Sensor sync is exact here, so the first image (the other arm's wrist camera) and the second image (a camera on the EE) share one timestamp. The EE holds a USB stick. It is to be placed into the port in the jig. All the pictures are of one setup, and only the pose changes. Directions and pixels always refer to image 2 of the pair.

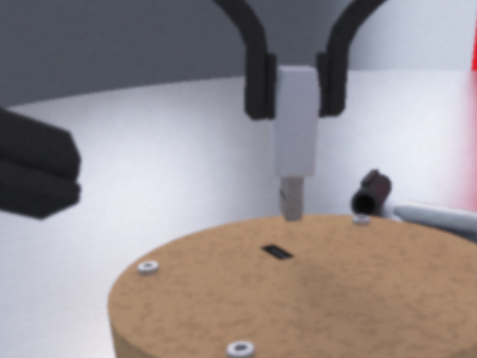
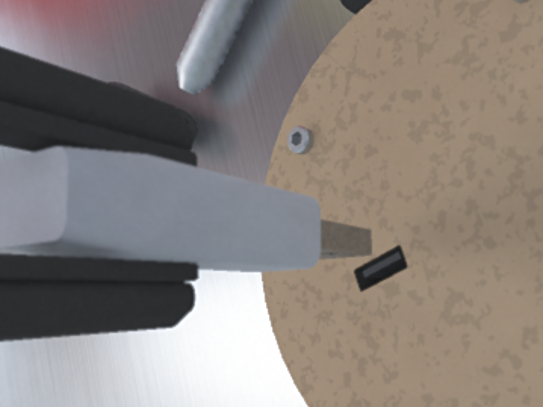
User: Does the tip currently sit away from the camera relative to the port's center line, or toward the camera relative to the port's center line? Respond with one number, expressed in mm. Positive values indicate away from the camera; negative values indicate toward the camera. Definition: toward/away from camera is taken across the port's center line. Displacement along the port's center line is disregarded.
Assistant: -1.0
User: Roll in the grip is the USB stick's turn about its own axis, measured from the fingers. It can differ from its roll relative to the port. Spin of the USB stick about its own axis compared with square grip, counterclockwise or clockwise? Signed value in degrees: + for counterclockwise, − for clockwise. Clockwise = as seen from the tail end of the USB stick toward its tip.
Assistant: 0.0
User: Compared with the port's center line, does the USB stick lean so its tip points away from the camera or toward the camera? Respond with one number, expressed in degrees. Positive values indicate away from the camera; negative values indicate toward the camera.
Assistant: -0.5
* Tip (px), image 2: (345, 244)

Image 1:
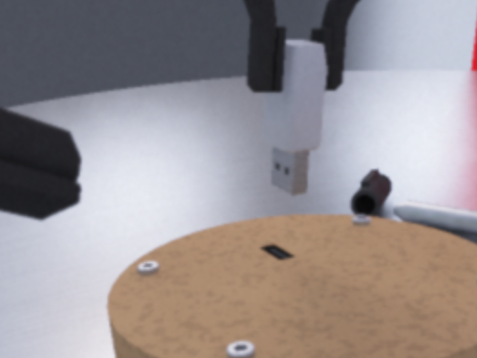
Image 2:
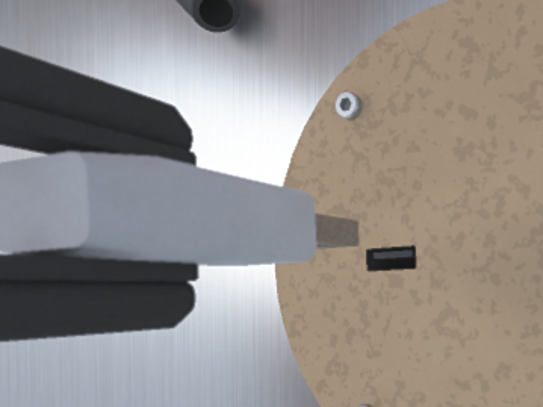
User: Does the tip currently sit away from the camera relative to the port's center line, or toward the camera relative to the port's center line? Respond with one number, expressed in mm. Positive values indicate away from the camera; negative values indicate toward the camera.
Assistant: 0.4
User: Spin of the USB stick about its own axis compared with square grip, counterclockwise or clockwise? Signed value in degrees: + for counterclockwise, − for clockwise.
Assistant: 0.2
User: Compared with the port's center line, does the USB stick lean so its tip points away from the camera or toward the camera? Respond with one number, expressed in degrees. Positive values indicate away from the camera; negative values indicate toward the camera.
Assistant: 3.3
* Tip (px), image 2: (329, 235)
